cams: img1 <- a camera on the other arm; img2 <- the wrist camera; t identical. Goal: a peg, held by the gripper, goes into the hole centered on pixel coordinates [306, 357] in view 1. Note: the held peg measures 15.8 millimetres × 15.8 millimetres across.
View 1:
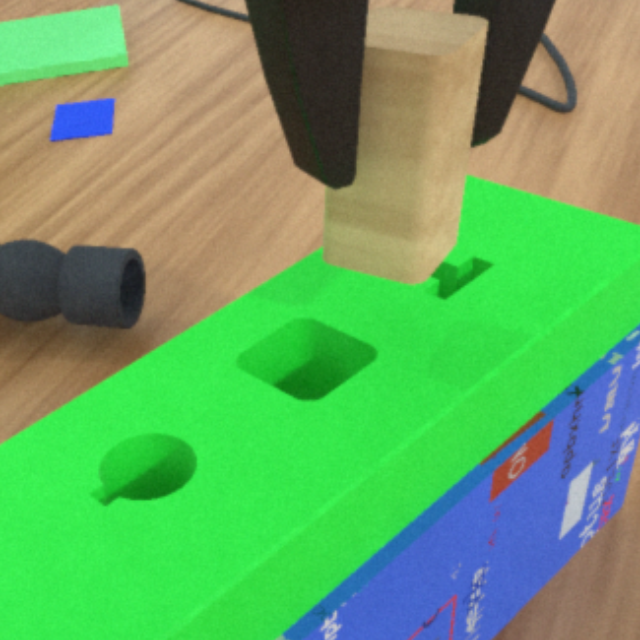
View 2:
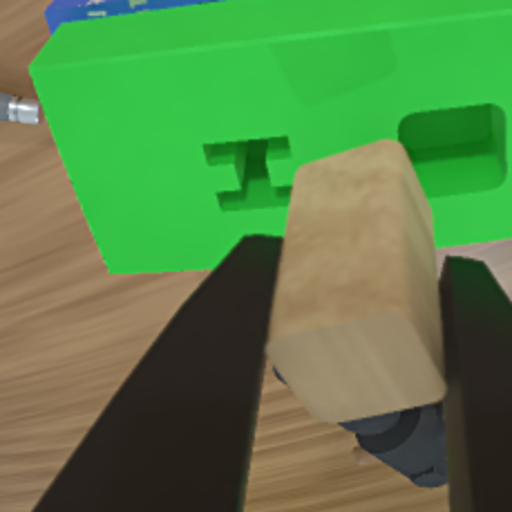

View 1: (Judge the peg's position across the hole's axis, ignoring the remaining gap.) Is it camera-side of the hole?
No.
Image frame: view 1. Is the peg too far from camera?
Yes
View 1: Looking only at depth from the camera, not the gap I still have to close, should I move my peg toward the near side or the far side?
Toward the near side.
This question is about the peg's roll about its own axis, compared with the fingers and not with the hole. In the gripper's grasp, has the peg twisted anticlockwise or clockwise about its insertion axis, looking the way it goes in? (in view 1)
Anticlockwise
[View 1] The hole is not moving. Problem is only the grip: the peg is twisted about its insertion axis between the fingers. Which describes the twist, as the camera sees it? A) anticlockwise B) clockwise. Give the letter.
A
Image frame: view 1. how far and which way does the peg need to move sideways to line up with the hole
12.2 mm left
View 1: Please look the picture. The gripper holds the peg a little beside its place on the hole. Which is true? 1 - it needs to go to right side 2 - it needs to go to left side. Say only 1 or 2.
2
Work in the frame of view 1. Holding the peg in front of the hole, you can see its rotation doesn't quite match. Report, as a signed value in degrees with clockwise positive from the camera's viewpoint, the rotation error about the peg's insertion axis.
-15 degrees
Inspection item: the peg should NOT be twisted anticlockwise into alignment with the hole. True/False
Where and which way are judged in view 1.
True
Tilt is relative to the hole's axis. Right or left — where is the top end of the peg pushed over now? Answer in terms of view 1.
It is pushed over to the right.
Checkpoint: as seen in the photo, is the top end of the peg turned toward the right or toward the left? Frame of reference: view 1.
right
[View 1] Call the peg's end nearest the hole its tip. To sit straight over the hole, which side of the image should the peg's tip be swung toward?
Right
